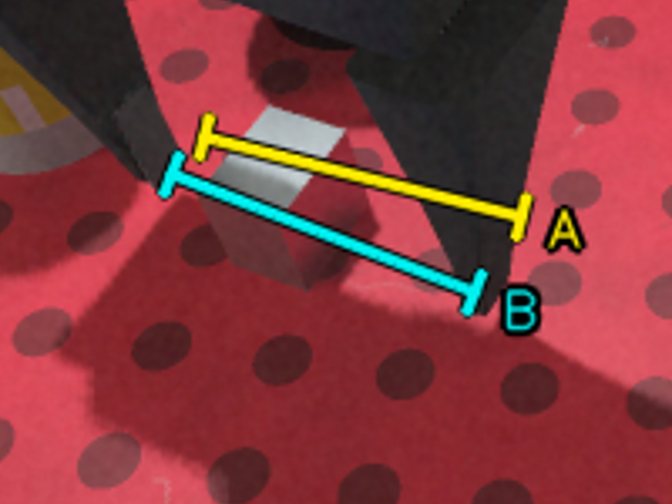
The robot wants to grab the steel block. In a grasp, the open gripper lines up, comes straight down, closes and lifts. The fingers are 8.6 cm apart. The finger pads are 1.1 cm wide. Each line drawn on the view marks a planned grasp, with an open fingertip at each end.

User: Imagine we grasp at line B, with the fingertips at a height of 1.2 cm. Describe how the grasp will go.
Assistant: It's held firmly, and lifts cleanly.
